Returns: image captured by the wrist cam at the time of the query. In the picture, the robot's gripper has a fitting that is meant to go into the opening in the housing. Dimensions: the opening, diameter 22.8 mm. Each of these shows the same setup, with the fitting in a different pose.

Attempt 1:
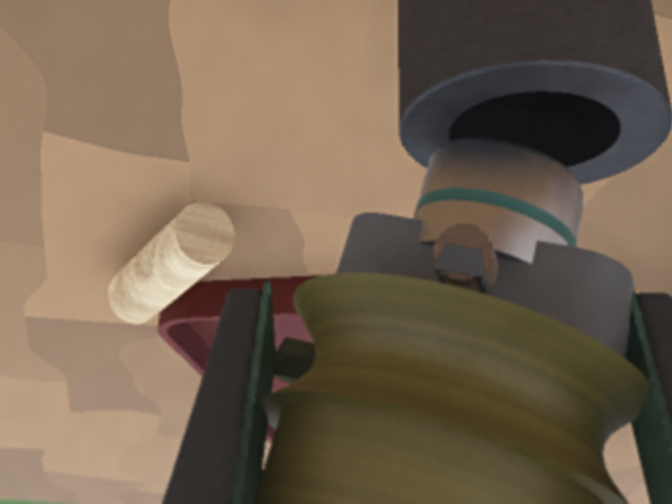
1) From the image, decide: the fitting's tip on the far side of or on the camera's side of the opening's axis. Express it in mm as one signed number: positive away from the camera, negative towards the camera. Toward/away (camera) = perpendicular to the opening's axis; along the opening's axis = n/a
+3

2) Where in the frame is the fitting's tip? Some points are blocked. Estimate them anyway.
(506,176)

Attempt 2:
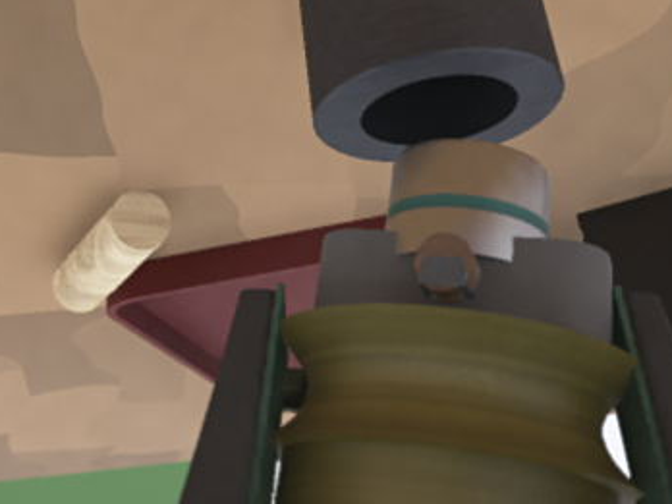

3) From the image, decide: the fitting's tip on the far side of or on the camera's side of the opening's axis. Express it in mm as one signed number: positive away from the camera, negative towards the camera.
-5

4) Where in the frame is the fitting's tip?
(471,169)

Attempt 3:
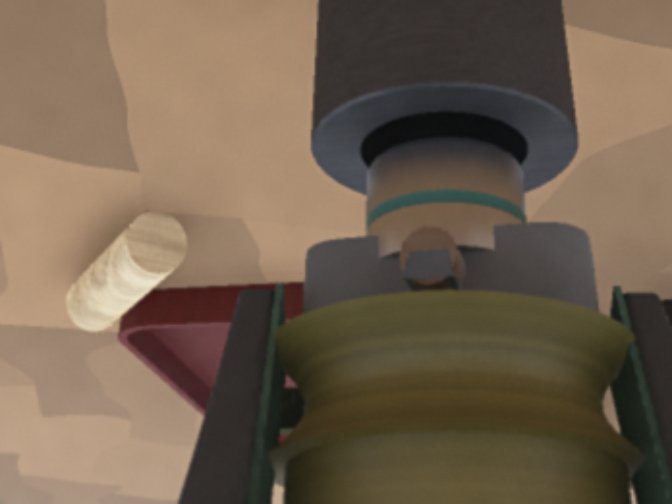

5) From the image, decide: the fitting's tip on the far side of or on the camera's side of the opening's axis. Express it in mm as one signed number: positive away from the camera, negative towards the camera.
0

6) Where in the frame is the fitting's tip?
(444,171)

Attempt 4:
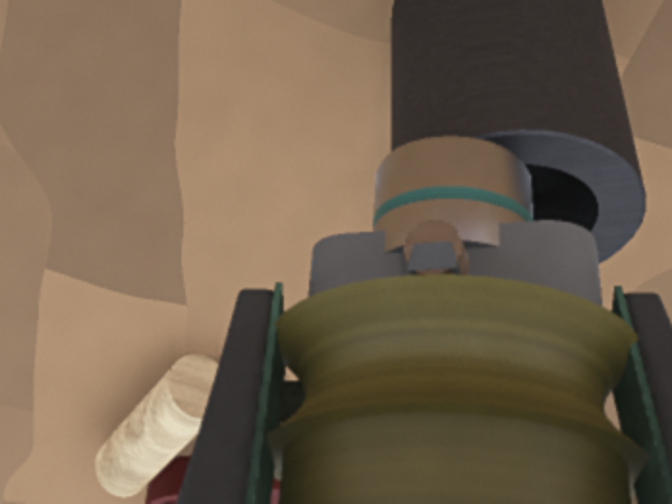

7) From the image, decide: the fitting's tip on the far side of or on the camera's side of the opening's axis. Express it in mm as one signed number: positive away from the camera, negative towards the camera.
-12

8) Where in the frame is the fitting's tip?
(452,174)

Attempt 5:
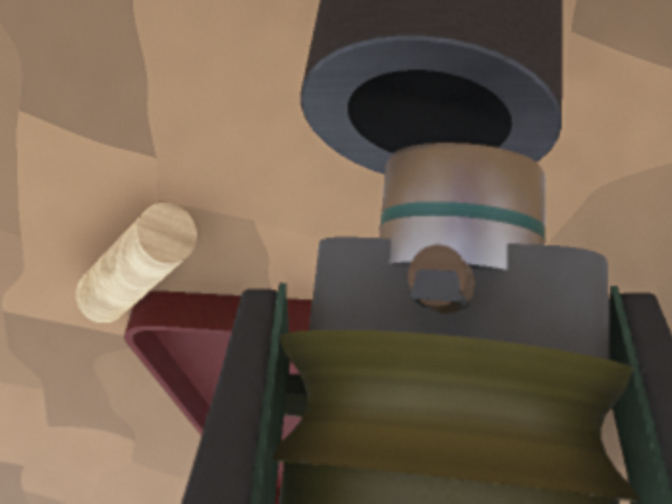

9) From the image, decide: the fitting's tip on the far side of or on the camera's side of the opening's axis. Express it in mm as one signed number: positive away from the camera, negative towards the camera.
-2

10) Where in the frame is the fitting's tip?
(465,166)

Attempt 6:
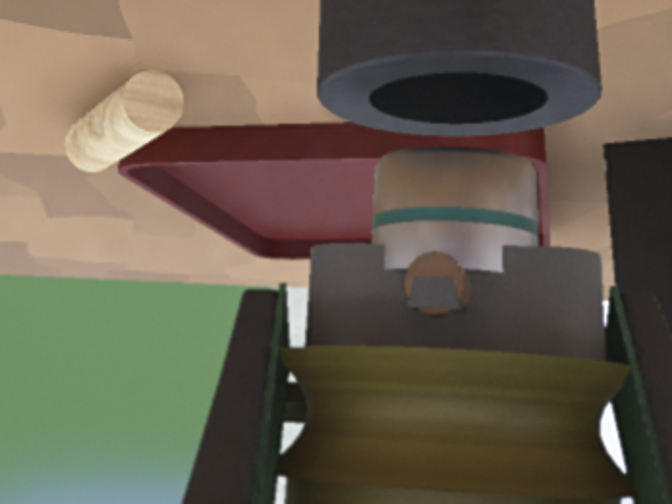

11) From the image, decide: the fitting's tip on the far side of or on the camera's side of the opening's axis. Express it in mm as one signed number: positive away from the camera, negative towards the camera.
+6

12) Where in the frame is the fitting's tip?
(455,164)

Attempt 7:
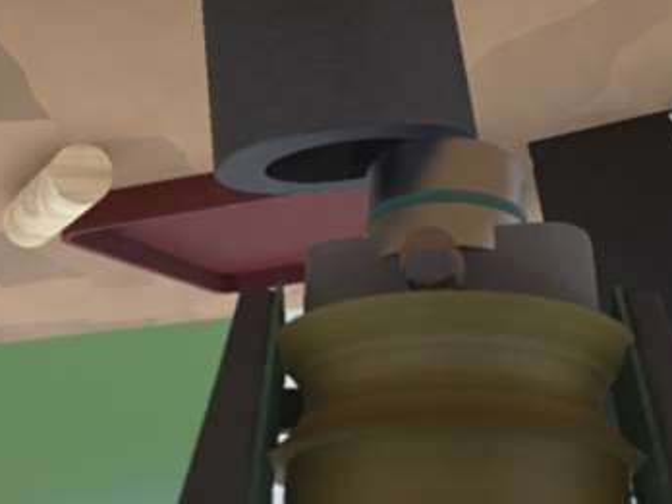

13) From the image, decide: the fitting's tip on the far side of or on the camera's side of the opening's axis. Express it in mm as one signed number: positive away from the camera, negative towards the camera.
-1

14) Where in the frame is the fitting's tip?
(444,171)

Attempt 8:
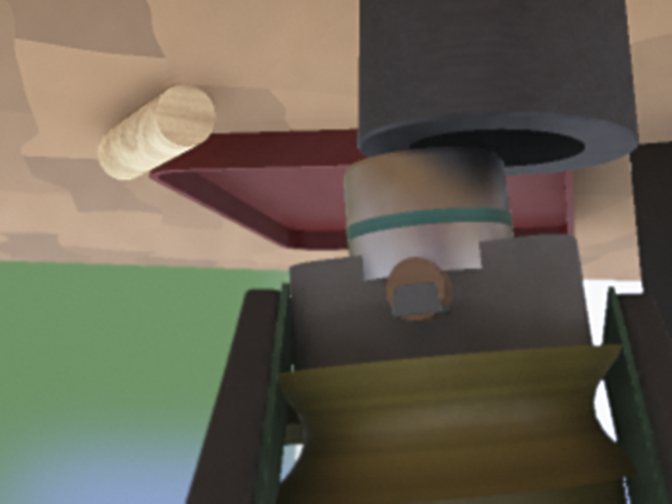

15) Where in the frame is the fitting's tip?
(422,164)
